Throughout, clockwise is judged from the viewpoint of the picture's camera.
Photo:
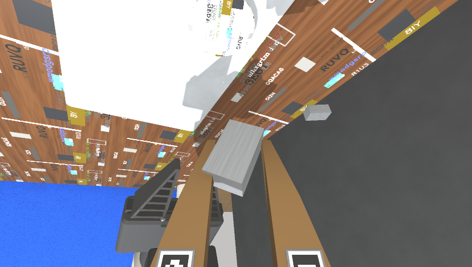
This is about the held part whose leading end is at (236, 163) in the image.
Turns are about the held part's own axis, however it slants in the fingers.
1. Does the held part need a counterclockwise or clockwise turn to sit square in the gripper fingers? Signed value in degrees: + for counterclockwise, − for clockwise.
22
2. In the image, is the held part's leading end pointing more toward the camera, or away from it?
away
